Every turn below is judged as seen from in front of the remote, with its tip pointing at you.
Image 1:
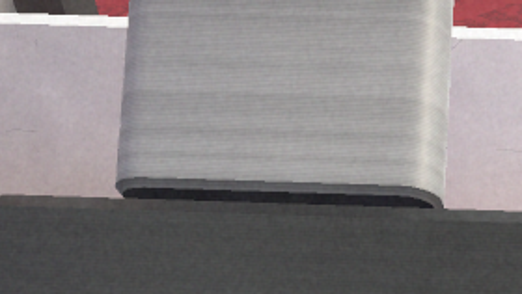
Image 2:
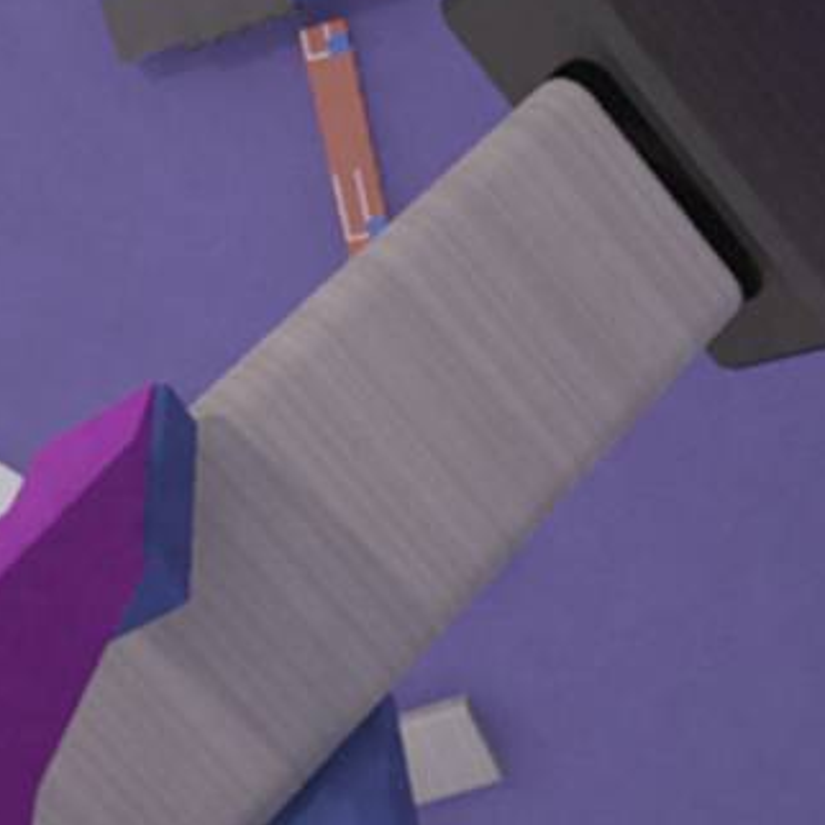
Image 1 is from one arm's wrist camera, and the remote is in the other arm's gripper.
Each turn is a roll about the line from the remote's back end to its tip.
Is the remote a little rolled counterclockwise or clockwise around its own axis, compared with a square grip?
clockwise
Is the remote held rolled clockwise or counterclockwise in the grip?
clockwise
